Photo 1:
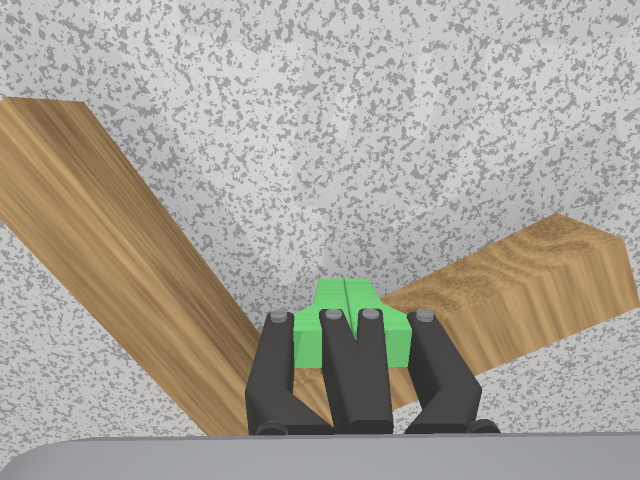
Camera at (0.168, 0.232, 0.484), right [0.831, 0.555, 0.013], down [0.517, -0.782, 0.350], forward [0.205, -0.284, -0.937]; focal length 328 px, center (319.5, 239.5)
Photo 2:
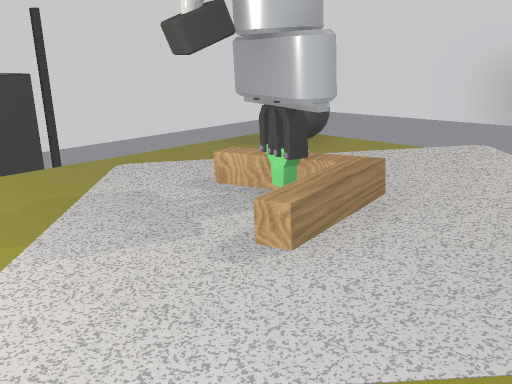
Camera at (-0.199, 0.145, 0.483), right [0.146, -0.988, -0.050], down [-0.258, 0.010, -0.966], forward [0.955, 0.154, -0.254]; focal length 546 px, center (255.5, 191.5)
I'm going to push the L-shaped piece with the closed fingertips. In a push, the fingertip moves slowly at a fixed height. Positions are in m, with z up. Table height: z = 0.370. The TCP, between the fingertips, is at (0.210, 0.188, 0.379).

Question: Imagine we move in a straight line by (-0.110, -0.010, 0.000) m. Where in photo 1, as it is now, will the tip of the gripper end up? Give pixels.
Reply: (28, 142)

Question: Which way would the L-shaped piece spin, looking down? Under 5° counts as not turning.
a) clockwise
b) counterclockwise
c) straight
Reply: b

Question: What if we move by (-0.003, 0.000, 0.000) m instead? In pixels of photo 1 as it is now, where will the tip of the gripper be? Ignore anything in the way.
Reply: (337, 290)

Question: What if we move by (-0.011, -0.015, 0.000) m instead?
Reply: (296, 308)
